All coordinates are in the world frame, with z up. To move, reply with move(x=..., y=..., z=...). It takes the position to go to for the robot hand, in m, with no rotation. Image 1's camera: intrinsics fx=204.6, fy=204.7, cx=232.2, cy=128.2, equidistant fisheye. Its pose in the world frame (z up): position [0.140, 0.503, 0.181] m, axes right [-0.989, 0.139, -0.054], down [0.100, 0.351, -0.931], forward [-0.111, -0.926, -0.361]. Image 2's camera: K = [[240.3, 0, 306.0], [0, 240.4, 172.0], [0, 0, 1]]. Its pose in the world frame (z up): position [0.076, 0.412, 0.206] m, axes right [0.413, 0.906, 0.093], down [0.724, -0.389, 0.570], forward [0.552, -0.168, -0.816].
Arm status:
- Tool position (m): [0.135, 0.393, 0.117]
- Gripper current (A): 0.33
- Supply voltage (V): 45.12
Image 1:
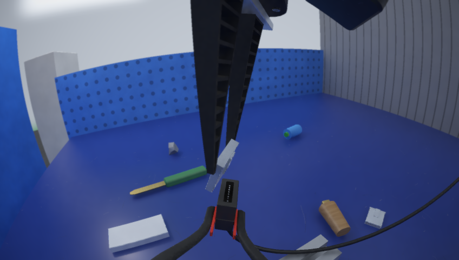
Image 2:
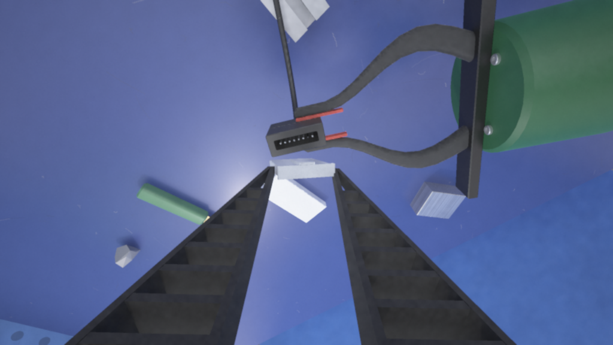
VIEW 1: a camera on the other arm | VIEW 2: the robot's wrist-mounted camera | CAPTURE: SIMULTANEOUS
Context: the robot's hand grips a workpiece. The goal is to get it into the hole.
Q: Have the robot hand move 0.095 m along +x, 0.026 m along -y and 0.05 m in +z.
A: move(x=0.230, y=0.367, z=0.167)

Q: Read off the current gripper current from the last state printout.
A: 0.33 A
